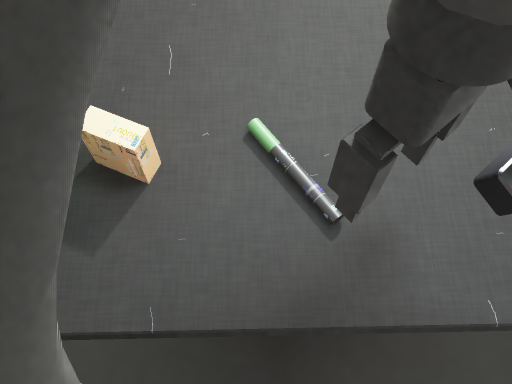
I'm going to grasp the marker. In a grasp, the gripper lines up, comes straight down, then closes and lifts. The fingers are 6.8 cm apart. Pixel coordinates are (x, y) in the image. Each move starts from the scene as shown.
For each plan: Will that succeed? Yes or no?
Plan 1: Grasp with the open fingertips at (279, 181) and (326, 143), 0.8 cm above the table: Yes
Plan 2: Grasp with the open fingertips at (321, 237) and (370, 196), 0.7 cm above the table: Yes
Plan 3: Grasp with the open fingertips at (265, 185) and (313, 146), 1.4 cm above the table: No
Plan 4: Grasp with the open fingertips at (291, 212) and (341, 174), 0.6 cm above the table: Yes
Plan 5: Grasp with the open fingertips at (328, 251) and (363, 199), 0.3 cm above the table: No
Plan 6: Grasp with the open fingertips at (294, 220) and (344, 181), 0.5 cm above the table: Yes
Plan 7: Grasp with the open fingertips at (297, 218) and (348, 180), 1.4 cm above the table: No
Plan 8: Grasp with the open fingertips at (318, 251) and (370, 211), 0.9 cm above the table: No
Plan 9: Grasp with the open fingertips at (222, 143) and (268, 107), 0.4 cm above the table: Yes
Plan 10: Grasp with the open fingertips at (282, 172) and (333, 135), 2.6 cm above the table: No
